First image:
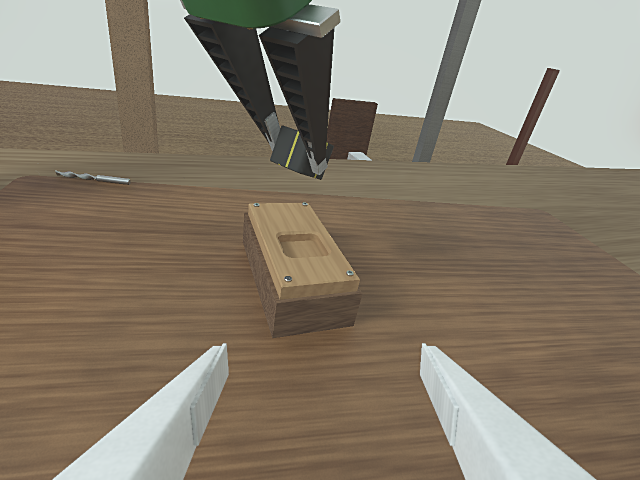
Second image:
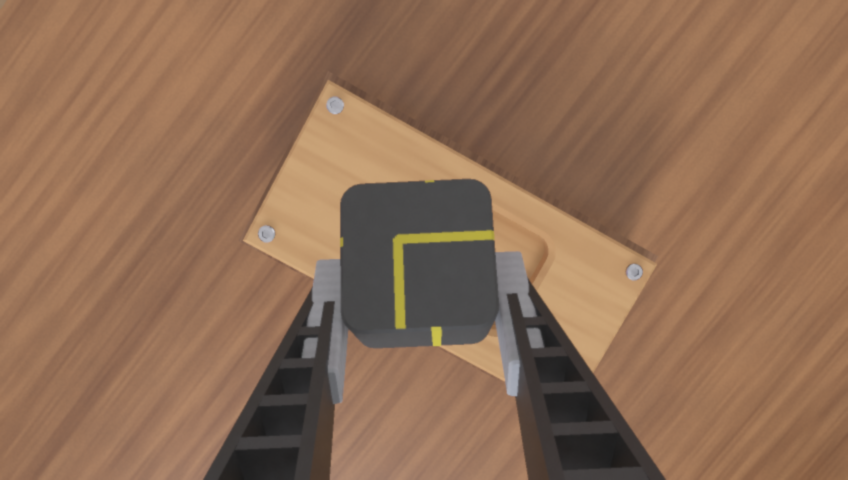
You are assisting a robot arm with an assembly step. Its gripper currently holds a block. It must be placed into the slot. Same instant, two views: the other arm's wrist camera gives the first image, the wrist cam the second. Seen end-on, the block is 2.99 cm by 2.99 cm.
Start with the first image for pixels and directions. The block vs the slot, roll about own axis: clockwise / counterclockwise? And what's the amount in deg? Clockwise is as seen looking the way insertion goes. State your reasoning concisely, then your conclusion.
Across its leading end, its midline runs from [281, 164] to [311, 177]
Matched to the slot, that would run from [289, 167] to [303, 174]
So it's rolled about 31° counterclockwise
Final answer: 31 degrees counterclockwise
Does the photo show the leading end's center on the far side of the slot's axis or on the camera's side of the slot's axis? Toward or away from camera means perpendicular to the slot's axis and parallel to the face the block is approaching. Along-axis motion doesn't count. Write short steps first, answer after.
Leading end at [295, 170], slot at [303, 243]
Gap along the axis ≈ 48.9 mm
Pushed straight in, it lands at [288, 230]
Its miss has a component of 10.5 px away from the camera
Scale that way ≈ 0.68 px/mm
Offset = 10.5 / 0.68 = 15.4 mm
Final answer: far side
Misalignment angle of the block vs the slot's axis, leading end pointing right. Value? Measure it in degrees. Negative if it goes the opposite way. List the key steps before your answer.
Leading end at [295, 170]
10 mm back along its center line: [300, 156]
If it were straight, that would be at [297, 156]
The difference has a component of 3.0 px right
At about 1.46 px/mm, that's 3.0 / 1.46 = 2.1 mm
Its tail end leans asin(2.1 / 10) = 12° that way, so its leading end points left
Final answer: -12
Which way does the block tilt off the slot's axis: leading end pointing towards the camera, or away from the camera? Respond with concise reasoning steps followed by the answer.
If it were straight, the block would be seen about 69° from end-on
It's seen about 87° from end-on
Its tail end leans 87 - 69 = 18° away from the camera, so its leading end points towards the camera
Final answer: towards
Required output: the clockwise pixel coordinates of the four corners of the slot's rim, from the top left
[276, 233], [316, 231], [330, 254], [287, 257]
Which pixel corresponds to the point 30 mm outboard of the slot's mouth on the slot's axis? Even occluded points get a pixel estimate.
[308, 206]
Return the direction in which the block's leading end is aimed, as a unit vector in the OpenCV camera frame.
[-0.35, 0.91, 0.20]
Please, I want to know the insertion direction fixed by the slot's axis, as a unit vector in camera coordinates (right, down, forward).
[-0.16, 0.85, 0.51]
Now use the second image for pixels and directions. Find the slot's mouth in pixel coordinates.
[483, 266]
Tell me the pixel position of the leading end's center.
[421, 280]
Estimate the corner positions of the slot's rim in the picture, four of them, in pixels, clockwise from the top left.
[463, 193], [556, 245], [503, 337], [410, 287]
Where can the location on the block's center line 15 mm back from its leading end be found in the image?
[419, 265]
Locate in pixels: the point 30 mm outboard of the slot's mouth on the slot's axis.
[495, 282]
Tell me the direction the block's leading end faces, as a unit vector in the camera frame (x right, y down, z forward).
[0.02, 0.27, 0.96]
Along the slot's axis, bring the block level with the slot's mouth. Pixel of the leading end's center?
[418, 254]
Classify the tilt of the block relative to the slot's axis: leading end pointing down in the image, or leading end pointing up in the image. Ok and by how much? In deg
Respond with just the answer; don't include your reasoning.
21 degrees down
